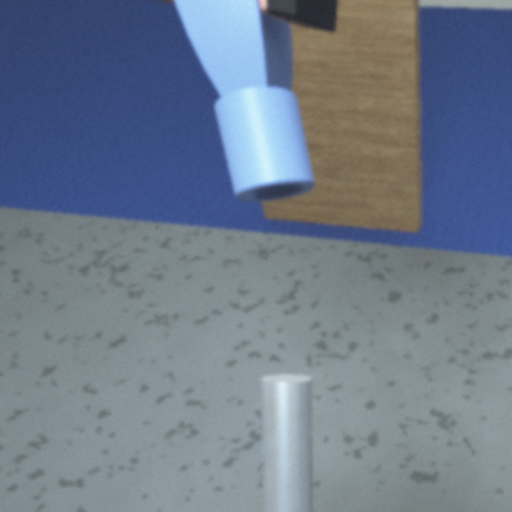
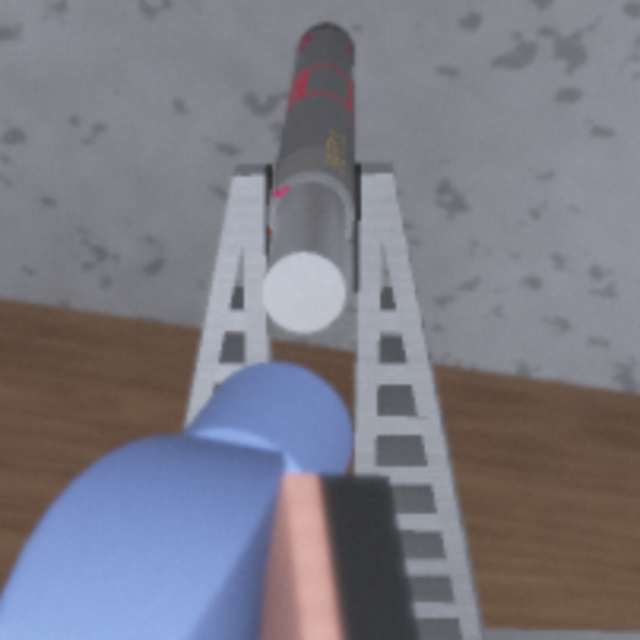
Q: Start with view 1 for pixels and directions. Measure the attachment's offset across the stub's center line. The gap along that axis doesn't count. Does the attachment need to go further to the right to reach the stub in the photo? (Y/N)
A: Y
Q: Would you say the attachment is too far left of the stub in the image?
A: Yes
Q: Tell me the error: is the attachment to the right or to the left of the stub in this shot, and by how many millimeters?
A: To the left, 1.2 millimeters
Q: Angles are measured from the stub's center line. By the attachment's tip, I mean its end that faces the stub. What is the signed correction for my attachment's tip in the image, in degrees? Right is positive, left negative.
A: -11.7°
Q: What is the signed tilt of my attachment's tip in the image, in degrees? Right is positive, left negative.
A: 11.7°
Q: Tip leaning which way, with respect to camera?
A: Toward the camera.
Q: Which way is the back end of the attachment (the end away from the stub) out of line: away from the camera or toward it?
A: Away from the camera
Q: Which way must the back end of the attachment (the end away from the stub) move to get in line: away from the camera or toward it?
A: Toward it
